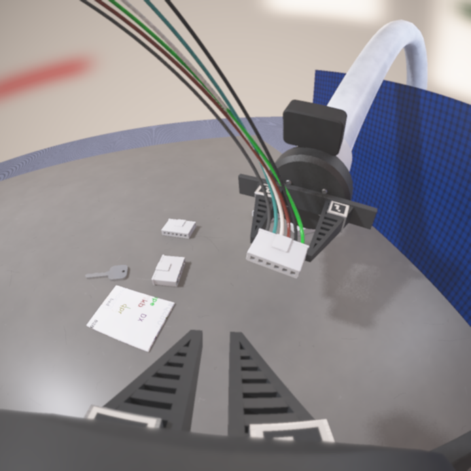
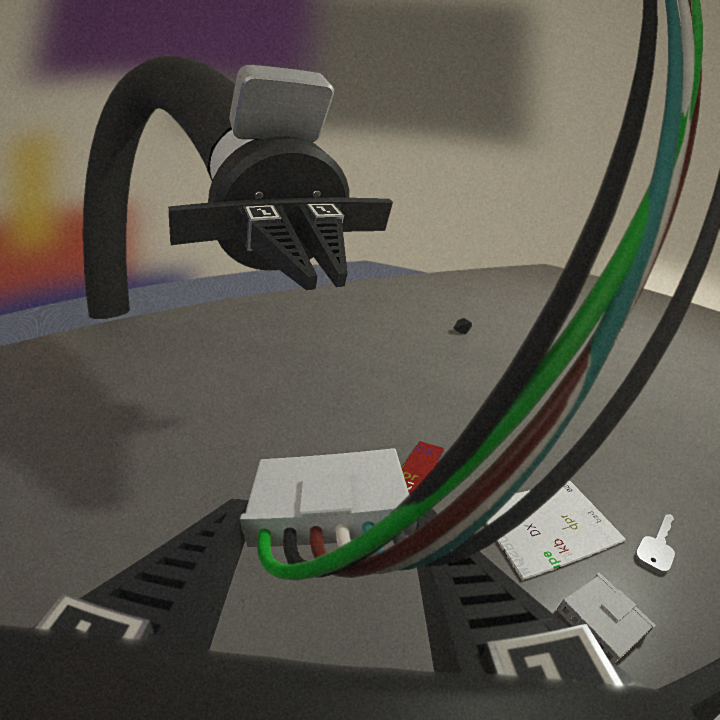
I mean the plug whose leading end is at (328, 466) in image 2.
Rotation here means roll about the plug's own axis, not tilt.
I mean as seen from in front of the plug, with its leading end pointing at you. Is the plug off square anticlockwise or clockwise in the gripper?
clockwise
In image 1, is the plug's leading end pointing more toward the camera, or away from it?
toward
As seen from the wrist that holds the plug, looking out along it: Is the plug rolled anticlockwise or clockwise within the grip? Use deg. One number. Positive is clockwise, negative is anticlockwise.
-7
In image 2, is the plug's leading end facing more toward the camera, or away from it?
away
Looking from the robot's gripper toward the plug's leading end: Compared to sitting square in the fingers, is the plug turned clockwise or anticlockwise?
anticlockwise
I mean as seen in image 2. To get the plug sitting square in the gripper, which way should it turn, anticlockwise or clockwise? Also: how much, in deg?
7° clockwise
